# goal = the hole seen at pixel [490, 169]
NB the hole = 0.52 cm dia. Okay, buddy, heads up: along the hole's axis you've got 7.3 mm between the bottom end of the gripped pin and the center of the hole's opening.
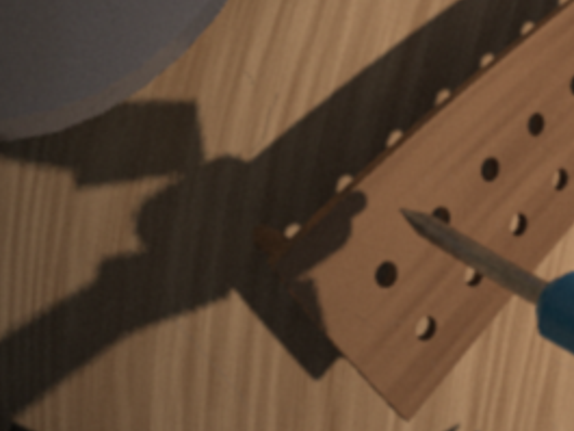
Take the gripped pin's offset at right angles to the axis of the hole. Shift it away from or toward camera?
Away
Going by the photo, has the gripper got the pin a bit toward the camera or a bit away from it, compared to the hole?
A bit toward the camera, 24.7 mm.
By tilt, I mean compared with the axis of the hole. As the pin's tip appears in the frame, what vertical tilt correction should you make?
Tip tilted down
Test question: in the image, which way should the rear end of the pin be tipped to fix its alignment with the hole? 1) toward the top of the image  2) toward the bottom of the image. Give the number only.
1
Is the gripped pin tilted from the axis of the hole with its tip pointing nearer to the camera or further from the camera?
nearer
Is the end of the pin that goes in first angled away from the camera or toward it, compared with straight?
toward
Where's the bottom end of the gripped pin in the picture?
(400, 209)
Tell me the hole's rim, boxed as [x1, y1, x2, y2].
[480, 156, 499, 182]
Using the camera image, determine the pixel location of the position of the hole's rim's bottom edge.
(487, 181)
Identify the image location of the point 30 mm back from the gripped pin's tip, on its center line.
(535, 290)
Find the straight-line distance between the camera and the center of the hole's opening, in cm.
13.9 cm
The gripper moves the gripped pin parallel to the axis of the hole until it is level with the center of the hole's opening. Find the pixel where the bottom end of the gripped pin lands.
(378, 201)
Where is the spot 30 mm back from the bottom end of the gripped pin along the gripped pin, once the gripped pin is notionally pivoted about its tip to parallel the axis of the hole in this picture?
(519, 250)
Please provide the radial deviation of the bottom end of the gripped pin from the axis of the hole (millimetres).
27.3 mm
